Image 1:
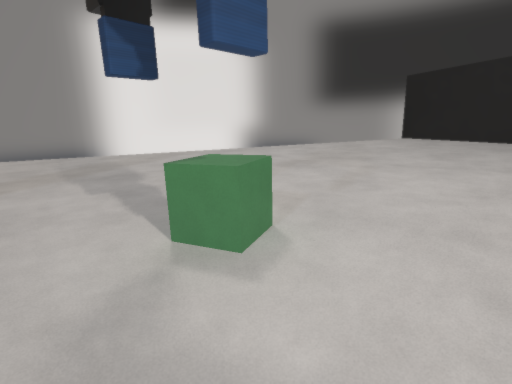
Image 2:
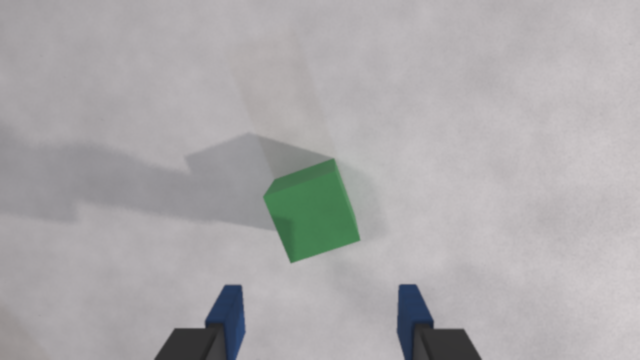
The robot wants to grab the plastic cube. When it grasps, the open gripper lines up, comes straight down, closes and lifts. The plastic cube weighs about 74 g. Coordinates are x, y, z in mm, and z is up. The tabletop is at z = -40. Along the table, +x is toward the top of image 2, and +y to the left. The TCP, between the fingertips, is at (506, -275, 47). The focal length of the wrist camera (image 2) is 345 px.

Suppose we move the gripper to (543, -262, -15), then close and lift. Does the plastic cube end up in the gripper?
Yes.

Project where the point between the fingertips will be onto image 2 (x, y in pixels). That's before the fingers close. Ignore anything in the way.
(301, 195)

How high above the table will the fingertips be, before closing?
25 mm
